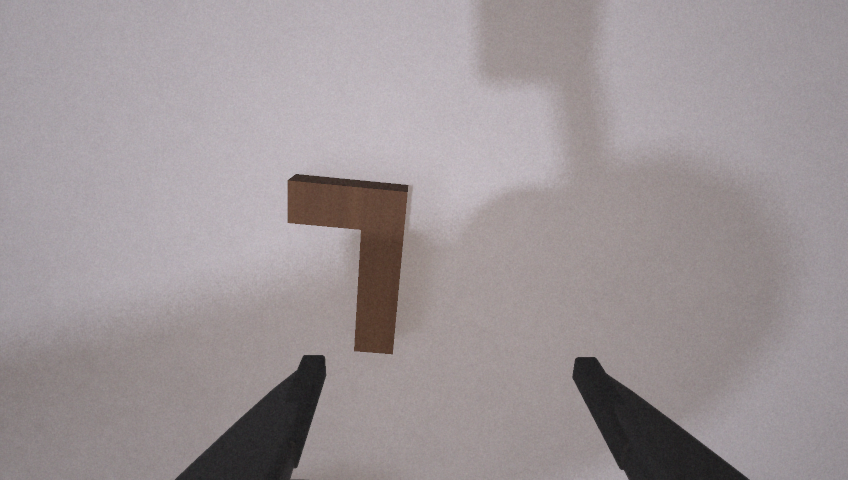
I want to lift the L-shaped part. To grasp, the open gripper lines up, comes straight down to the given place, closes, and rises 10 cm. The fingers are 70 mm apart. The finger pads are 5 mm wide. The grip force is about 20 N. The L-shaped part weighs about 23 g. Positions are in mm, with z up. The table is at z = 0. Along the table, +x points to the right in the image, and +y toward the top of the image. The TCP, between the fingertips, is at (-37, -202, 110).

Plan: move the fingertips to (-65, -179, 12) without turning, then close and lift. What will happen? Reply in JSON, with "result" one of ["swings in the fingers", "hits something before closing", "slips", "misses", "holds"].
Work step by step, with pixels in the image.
Open fingertips: (304, 199) and (452, 201)
Their height above the table: 12 mm
Way in: a finger hits the L-shaped part at (300, 193).
Answer: {"result": "hits something before closing"}

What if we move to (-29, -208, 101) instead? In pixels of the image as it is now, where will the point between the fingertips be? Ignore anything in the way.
(472, 364)

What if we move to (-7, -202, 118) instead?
(564, 383)

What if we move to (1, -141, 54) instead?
(548, 125)

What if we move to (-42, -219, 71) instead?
(429, 341)

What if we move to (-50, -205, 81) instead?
(406, 322)

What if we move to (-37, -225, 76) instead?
(442, 362)

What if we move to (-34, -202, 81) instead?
(454, 315)

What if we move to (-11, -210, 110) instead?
(538, 389)
